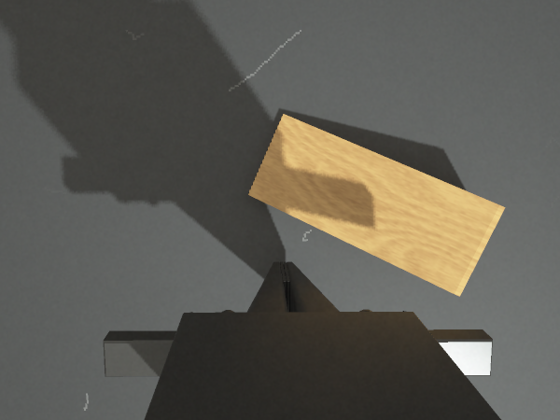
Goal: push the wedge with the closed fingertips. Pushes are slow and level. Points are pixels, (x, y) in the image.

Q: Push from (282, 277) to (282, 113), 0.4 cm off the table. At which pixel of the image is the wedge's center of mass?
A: (388, 208)

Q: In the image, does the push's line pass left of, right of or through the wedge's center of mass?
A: Left of it

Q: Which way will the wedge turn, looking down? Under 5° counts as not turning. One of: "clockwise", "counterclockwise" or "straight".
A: clockwise
